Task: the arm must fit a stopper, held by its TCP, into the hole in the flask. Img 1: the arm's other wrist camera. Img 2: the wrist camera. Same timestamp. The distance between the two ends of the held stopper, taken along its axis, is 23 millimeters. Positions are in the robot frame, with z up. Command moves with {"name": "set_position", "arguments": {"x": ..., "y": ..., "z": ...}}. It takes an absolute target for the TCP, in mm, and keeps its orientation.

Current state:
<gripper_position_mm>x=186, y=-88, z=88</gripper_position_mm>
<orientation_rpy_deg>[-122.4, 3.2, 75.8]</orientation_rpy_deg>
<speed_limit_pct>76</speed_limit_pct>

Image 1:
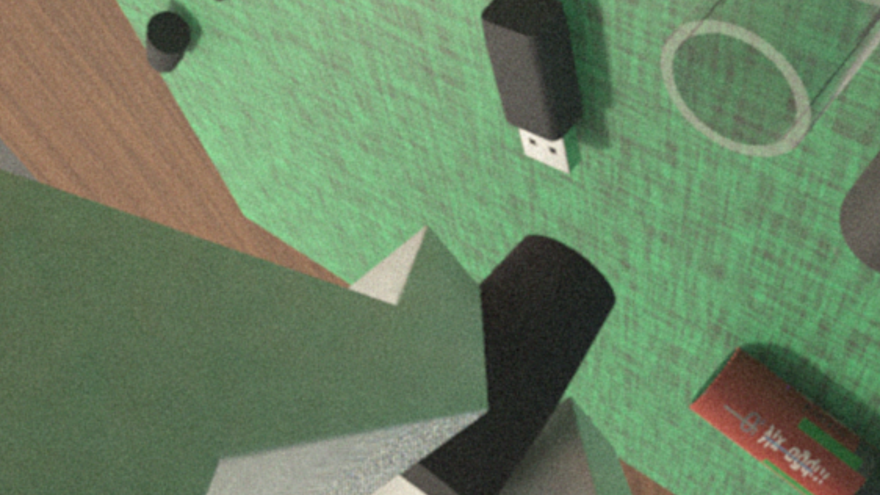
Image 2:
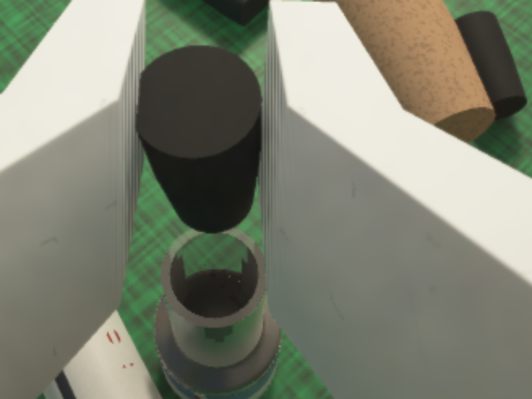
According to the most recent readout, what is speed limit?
76%

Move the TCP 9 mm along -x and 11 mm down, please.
{"name": "set_position", "arguments": {"x": 177, "y": -88, "z": 77}}
